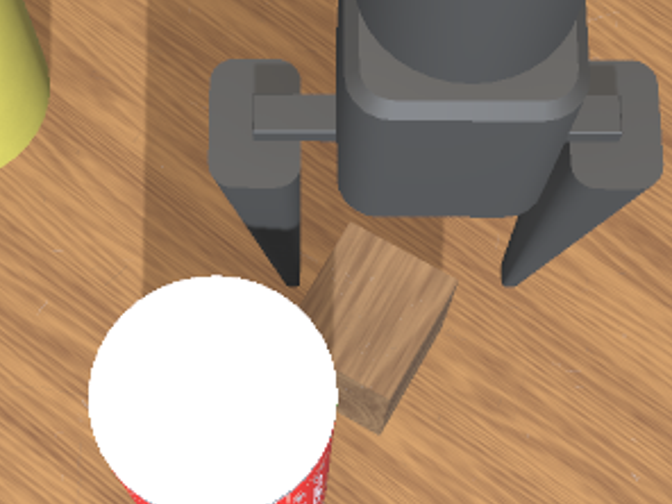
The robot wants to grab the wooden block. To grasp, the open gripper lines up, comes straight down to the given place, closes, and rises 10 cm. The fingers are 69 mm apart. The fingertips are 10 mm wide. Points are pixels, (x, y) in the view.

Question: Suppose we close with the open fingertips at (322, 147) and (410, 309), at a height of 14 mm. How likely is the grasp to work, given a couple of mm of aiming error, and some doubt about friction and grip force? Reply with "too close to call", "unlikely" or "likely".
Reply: unlikely
